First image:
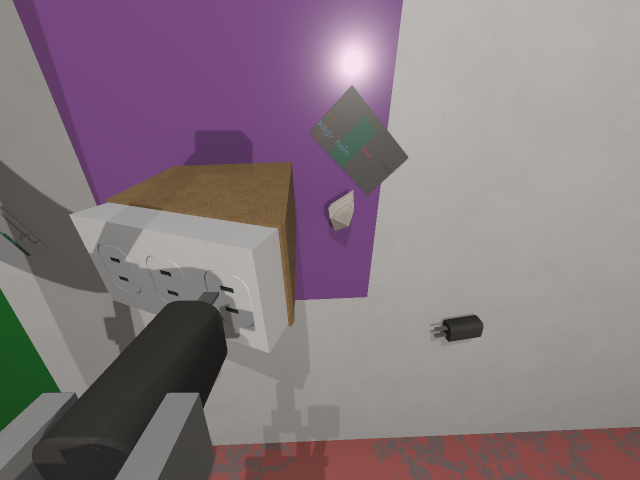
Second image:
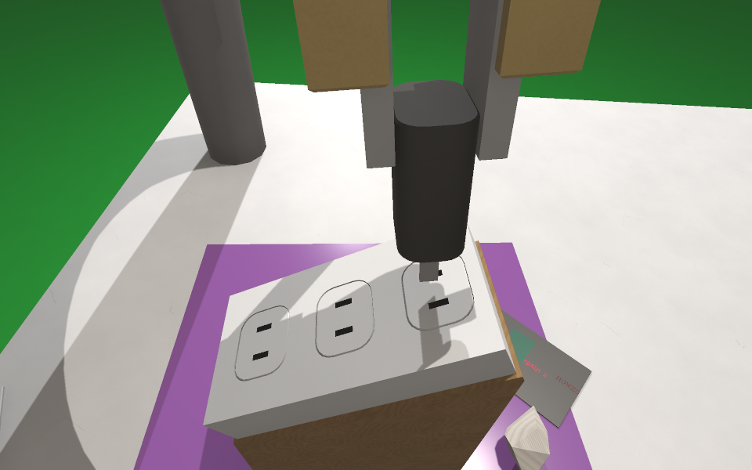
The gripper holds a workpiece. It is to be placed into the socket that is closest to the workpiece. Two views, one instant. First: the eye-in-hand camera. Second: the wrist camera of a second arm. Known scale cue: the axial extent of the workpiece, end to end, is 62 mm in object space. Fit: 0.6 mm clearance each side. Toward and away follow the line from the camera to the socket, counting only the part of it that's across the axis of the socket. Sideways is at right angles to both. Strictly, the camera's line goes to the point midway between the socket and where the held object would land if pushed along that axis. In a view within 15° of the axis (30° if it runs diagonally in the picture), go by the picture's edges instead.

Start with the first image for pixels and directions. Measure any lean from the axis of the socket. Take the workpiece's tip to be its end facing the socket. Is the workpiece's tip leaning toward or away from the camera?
It's leaning away from the camera.

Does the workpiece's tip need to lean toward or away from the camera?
It needs to lean toward the camera.

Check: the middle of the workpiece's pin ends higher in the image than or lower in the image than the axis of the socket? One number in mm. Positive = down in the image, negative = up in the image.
-3

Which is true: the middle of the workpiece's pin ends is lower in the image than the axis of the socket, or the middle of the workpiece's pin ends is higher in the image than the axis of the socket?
Higher

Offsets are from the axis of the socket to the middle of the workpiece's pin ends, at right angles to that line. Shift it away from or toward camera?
Away

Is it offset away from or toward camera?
Toward

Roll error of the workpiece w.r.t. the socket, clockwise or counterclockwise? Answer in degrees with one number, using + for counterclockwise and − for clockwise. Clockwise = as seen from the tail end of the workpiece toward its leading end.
0
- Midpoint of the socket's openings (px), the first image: [229, 300]
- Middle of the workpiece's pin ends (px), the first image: [214, 305]
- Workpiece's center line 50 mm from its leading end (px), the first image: [136, 425]
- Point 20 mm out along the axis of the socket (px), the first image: [197, 331]
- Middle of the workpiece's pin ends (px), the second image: [425, 267]
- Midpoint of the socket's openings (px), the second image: [435, 288]
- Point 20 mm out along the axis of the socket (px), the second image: [417, 258]
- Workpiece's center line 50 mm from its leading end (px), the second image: [430, 142]
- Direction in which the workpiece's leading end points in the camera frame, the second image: [0.06, 0.75, 0.66]
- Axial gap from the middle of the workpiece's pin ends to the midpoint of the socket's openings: 9 mm
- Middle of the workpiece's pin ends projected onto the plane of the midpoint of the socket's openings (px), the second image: [433, 280]
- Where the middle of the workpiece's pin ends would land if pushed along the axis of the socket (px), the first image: [227, 293]
